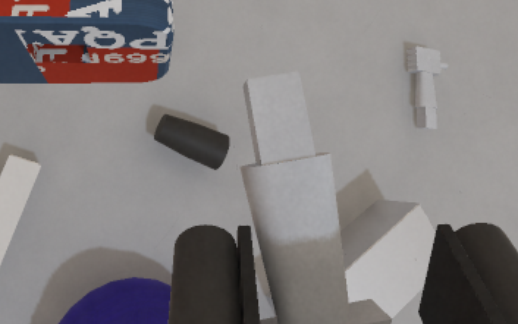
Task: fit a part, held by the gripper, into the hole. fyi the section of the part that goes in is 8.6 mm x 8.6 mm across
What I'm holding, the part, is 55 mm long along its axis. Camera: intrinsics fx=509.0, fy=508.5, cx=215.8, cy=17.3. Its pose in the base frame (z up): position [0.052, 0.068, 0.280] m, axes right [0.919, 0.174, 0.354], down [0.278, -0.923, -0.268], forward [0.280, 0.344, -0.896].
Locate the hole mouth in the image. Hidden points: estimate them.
(60, 53)
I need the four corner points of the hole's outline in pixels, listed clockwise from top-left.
(25, 44), (85, 44), (91, 62), (36, 62)
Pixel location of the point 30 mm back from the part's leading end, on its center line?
(304, 266)
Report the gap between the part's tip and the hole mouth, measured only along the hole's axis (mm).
4 mm
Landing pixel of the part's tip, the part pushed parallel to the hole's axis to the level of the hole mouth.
(267, 53)
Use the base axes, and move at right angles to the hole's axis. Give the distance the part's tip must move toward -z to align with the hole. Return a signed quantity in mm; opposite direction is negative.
9
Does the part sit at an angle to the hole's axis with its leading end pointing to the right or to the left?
Left
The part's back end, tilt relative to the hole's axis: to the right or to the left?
Right
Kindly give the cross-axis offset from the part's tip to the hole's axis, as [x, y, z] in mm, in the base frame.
[-33.0, -7.2, -8.6]
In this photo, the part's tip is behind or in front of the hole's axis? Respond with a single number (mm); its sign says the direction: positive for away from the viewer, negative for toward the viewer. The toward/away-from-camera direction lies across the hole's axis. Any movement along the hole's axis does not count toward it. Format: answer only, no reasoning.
1
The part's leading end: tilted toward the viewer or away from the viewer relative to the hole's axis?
Toward
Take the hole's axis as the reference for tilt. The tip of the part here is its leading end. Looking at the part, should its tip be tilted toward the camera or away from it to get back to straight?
away
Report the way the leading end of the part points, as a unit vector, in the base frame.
[-0.35, 0.94, 0.00]
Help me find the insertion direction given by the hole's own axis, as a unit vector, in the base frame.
[-0.18, 0.98, -0.12]
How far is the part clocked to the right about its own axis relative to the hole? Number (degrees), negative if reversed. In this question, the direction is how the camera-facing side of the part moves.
-7
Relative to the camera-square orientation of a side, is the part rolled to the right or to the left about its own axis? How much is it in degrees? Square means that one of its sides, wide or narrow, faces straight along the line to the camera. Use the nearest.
Right, 9°
